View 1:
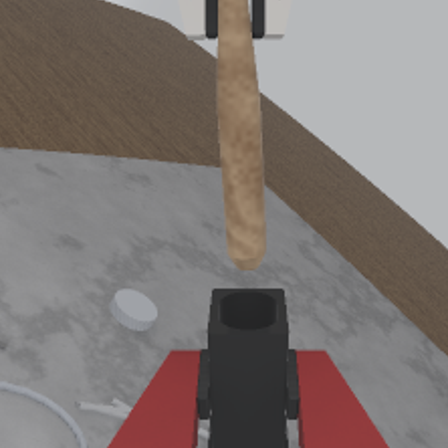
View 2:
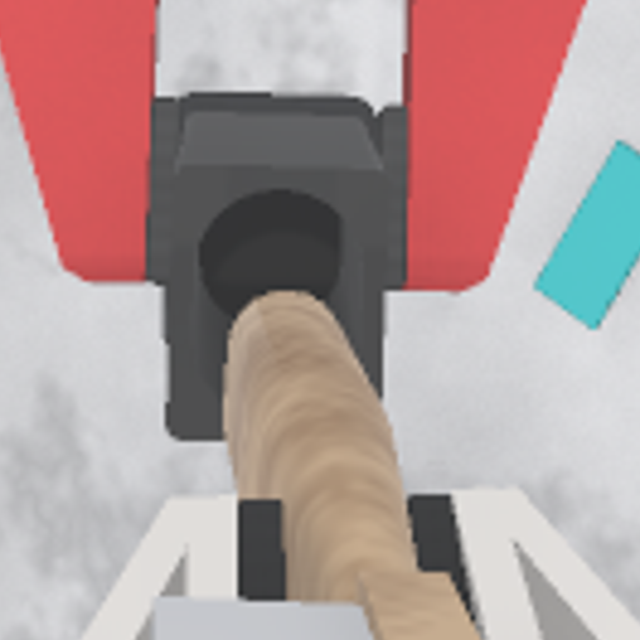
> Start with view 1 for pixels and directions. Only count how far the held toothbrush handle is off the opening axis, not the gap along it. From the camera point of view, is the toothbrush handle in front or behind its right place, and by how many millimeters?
Behind, 3.0 mm
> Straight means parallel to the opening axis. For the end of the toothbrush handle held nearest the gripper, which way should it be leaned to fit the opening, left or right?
right
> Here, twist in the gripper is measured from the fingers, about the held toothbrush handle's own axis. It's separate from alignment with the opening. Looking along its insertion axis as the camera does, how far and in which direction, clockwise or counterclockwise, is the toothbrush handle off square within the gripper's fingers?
It's 5° clockwise off square in the fingers.
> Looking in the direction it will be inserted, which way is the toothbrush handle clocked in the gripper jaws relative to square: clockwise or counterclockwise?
Clockwise
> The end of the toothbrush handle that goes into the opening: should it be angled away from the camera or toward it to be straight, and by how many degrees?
Toward the camera, 2°
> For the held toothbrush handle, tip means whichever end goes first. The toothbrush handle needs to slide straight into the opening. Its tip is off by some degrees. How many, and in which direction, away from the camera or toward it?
2 degrees, away from the camera.
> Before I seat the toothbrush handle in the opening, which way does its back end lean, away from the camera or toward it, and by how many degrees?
Toward the camera, by 2 degrees.
